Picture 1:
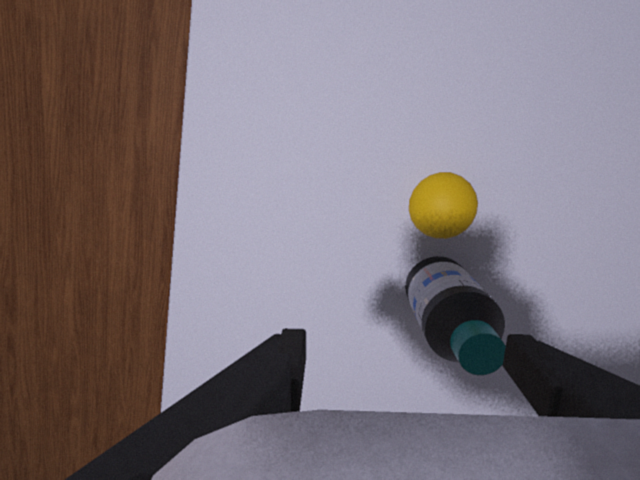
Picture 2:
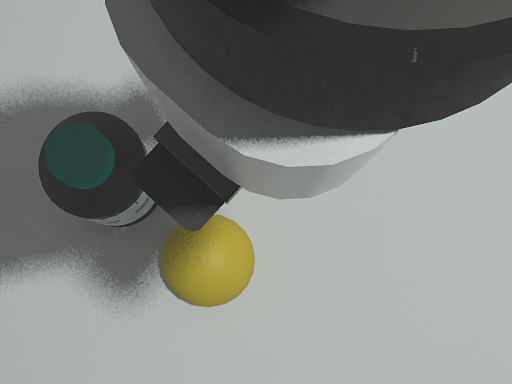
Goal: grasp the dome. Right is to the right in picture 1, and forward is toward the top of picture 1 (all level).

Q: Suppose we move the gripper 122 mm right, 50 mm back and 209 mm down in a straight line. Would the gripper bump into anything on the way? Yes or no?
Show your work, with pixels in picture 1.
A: Path of the gripper's tip: [404, 347] to [505, 267]
Height above the table: 214 mm to 5 mm
After 187 mm, a finger hits the bottle at [460, 292].
Answer: Yes
